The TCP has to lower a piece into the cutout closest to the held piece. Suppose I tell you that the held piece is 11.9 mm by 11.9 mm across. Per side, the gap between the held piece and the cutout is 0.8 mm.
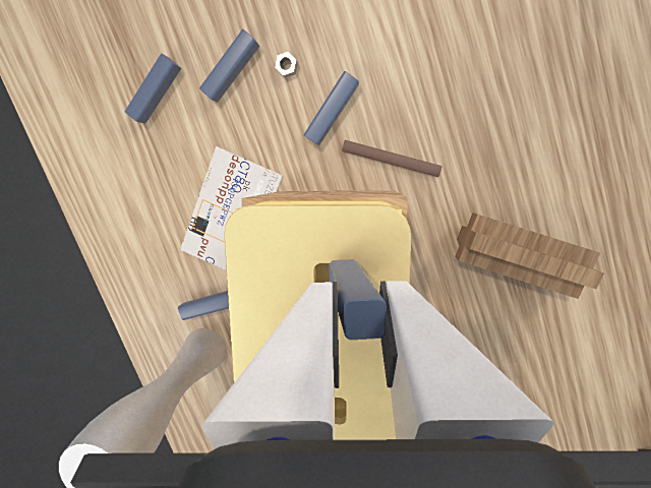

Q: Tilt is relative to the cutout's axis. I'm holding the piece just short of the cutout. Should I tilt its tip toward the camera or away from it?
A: Toward the camera.
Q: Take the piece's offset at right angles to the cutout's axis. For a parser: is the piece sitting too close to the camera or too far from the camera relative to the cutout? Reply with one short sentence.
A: It is too close to the camera.
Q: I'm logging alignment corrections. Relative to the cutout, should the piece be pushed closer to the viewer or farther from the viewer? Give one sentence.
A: It should be pushed farther from the viewer.
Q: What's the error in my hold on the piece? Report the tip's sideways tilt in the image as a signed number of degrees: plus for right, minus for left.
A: -10°
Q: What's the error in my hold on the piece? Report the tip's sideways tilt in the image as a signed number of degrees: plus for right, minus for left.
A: -10°
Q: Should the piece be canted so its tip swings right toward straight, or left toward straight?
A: Right
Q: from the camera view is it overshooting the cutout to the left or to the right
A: to the right
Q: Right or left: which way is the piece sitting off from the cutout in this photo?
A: right
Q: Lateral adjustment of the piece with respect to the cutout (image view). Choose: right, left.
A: Left
